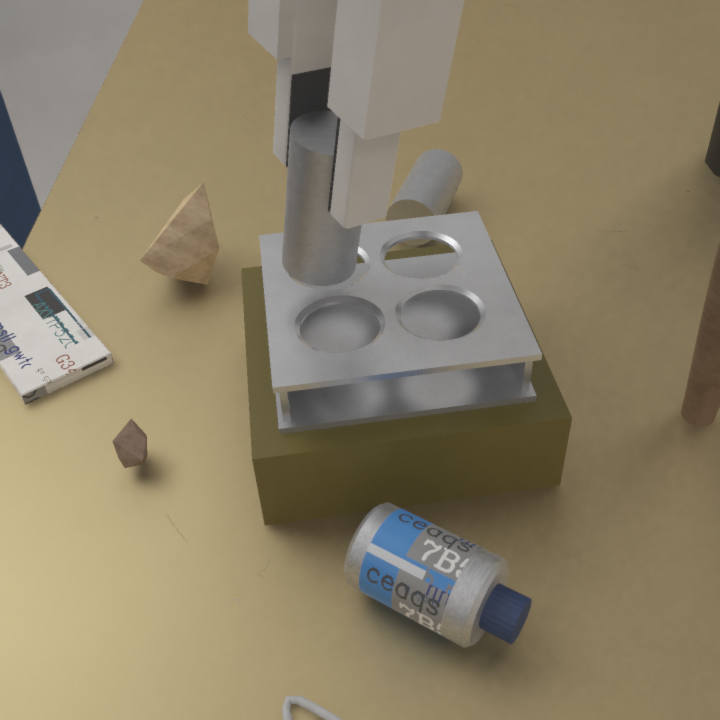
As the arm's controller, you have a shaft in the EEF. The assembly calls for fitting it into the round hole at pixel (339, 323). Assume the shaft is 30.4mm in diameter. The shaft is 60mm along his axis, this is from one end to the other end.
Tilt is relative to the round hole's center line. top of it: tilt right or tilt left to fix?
left

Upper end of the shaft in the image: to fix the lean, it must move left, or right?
left

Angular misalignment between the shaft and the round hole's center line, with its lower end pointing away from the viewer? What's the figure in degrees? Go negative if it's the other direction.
4

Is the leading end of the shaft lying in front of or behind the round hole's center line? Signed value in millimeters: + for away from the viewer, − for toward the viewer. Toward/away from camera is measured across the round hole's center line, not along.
24.3

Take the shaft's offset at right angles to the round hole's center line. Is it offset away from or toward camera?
Away

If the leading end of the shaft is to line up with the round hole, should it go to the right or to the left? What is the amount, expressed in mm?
Right, 6.3 mm

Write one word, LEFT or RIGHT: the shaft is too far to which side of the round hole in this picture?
LEFT
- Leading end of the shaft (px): [319, 261]
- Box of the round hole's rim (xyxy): [299, 298, 380, 350]
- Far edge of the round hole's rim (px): [337, 298]
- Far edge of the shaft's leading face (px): [317, 238]
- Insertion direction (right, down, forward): [0.04, 0.74, 0.67]
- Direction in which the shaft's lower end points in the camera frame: [-0.11, 0.70, 0.71]
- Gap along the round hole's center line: 13.6 mm
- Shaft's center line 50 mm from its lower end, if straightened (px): [309, 151]
